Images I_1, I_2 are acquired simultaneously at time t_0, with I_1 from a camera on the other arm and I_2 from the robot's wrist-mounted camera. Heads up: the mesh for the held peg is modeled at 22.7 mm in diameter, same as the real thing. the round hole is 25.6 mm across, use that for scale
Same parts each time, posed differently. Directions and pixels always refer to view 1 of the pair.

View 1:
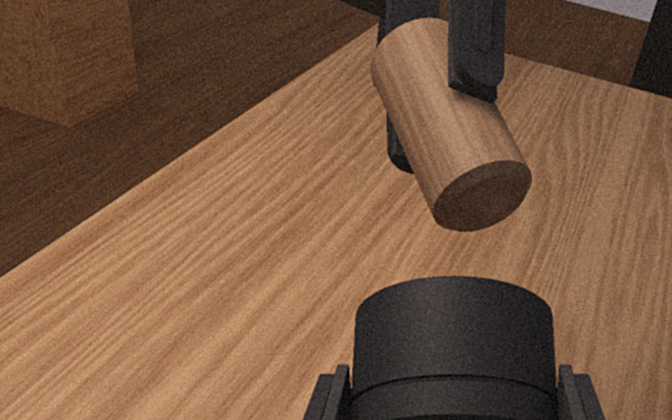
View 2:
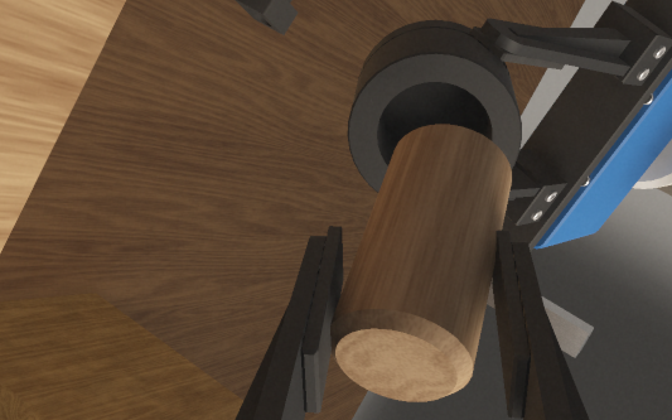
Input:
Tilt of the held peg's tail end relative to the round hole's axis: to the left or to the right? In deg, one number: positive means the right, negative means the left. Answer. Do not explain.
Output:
-21
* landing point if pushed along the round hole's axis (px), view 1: [488, 319]
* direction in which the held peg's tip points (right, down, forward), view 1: [0.36, 0.85, -0.38]

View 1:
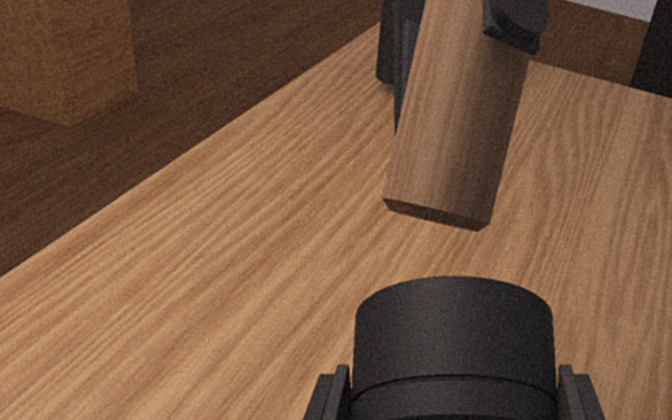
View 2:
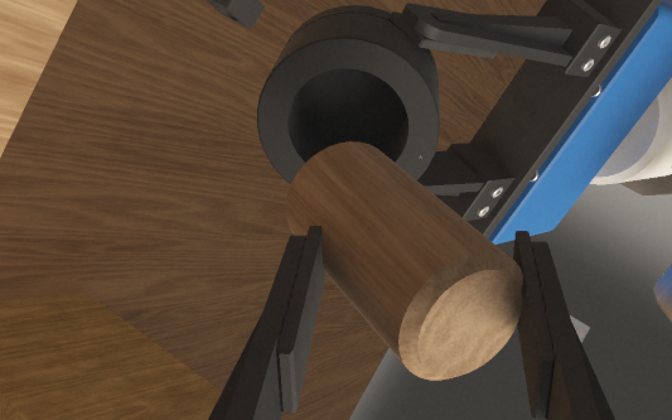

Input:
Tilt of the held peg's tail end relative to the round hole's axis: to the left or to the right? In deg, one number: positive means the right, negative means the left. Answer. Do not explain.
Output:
+13
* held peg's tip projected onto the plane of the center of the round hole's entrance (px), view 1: [432, 315]
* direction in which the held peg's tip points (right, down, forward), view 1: [-0.23, 0.96, 0.12]
